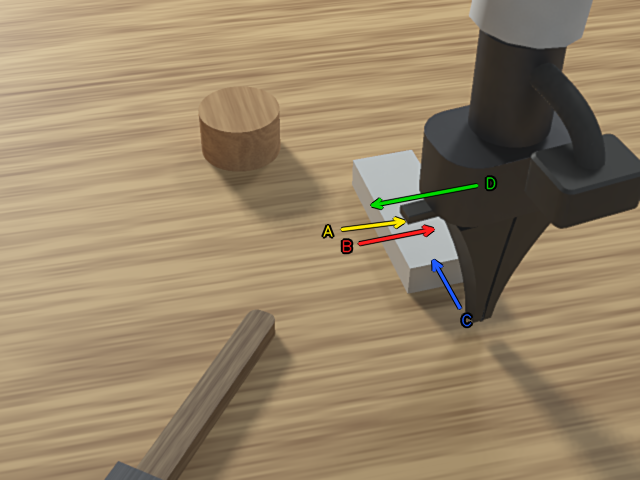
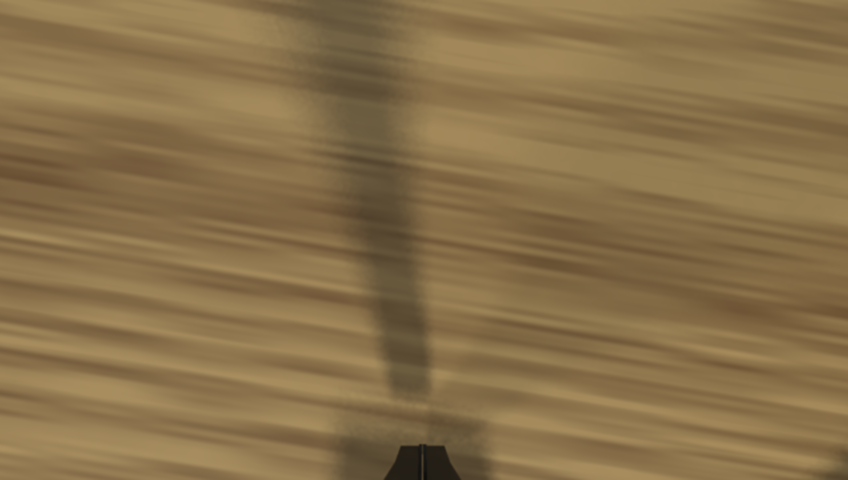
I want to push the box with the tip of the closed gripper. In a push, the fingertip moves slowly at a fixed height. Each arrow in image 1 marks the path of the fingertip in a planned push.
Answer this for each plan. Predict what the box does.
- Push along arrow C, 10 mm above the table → It slides along with almost no turn.
